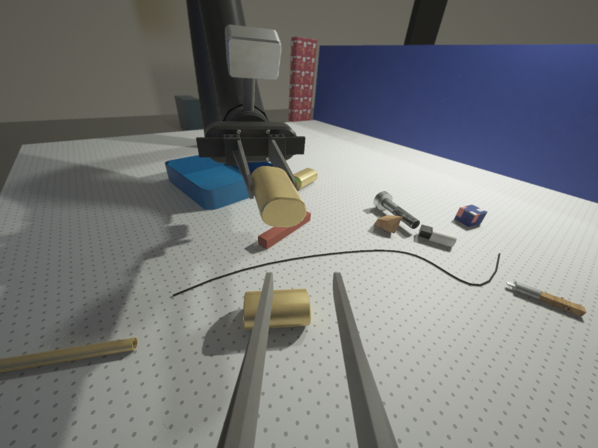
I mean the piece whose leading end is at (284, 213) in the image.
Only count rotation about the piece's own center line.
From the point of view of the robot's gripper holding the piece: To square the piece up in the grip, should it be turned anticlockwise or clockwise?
Clockwise
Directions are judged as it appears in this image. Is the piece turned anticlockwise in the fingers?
No
